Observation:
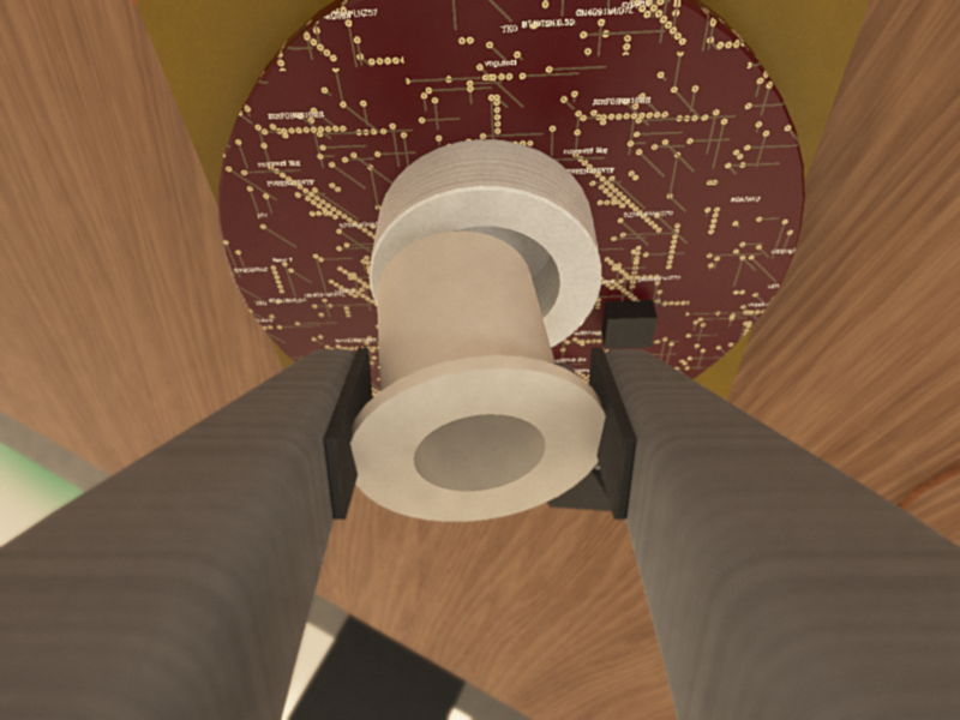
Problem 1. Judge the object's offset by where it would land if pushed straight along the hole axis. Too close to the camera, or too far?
Too close.
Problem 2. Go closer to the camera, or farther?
Farther.
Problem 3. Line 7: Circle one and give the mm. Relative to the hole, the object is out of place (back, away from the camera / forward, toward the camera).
Forward, toward the camera, 2.6 mm
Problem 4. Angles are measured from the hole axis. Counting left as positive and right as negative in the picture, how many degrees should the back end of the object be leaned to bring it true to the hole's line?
8°
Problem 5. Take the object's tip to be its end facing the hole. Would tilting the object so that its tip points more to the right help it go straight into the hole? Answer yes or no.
yes
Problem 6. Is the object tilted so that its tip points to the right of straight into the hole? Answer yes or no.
no
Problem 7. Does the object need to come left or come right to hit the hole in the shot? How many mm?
Right, 5.0 mm
